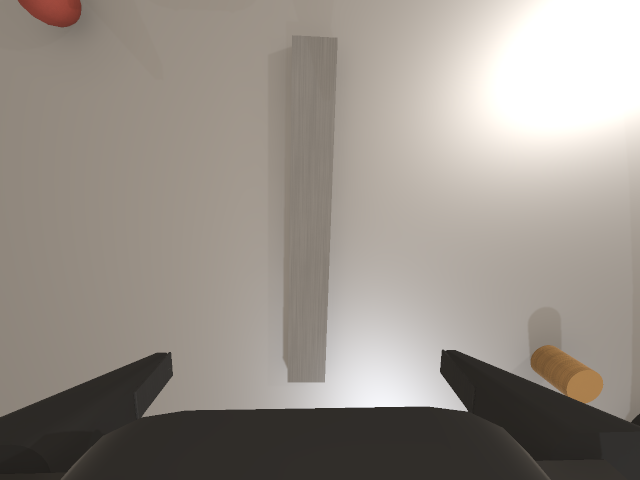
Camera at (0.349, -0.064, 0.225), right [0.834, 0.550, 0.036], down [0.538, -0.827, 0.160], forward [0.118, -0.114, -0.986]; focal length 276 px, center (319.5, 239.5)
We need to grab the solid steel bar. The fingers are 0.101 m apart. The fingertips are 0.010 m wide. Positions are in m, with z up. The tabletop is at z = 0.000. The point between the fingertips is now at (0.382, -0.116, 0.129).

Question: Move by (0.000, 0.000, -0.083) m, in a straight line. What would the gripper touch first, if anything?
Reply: Nothing
